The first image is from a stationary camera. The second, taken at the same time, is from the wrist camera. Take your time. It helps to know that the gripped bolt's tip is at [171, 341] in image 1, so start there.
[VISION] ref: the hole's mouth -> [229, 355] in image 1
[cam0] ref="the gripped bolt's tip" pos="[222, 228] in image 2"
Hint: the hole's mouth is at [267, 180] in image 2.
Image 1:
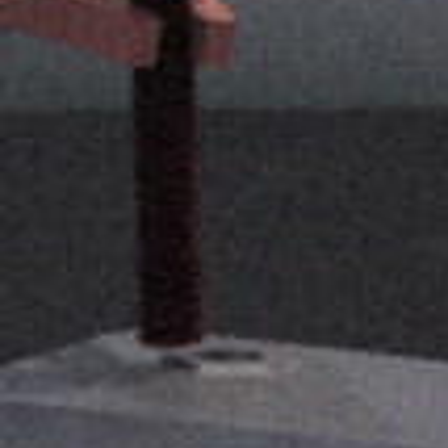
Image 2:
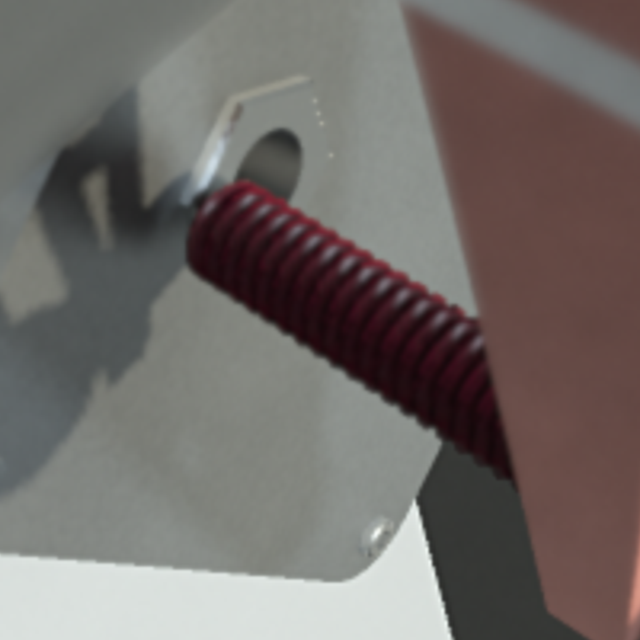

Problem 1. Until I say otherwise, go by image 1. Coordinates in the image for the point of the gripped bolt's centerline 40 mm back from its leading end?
[161, 14]
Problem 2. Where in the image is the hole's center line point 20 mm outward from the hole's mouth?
[238, 193]
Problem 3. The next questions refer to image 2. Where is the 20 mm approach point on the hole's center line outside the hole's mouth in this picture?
[493, 282]
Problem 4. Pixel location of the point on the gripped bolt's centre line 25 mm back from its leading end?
[496, 403]
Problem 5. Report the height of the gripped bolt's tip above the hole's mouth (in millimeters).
1.9 mm
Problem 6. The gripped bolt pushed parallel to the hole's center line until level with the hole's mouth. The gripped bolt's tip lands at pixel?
[202, 219]
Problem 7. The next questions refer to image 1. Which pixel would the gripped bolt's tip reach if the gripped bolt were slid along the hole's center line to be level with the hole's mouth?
[170, 356]
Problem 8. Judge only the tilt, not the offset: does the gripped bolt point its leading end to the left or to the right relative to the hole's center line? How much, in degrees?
right, 4°
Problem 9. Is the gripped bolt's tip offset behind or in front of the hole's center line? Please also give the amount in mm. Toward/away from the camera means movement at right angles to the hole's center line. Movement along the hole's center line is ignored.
in front, 1.7 mm
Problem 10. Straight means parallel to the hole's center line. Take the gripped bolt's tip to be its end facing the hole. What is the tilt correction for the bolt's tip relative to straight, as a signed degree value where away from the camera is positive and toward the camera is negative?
-4°
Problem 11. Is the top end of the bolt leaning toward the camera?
Yes
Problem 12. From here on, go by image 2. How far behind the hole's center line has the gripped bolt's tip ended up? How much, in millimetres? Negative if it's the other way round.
-5.5
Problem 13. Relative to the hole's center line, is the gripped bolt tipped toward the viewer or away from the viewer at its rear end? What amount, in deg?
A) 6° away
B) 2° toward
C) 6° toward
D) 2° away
B
